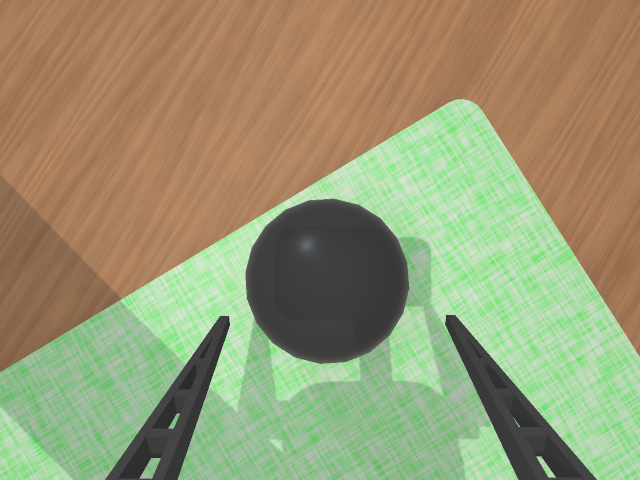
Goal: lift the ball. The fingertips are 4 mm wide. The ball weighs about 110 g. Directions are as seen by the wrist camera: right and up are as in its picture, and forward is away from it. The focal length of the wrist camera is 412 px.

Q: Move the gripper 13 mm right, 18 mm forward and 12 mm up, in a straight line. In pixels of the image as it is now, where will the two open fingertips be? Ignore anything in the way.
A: (271, 282) and (464, 281)

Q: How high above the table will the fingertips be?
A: 44 mm

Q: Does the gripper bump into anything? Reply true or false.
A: true
